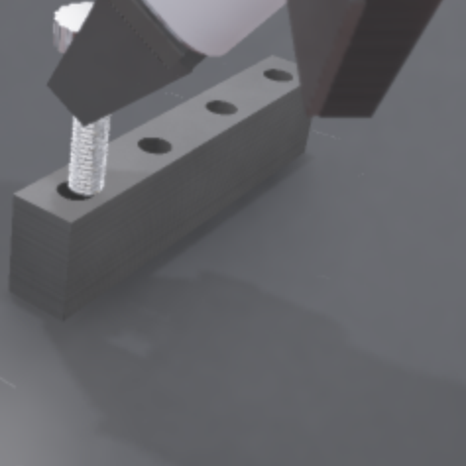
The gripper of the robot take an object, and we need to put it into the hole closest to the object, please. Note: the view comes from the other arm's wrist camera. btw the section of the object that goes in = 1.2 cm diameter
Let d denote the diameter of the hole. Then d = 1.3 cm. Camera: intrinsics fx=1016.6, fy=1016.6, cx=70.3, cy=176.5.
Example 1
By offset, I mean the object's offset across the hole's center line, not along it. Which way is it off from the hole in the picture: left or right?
Right
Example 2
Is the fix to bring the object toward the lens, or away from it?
Toward the lens, 2.6 mm.
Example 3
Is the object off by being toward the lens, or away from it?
Away from the lens, 2.6 mm.
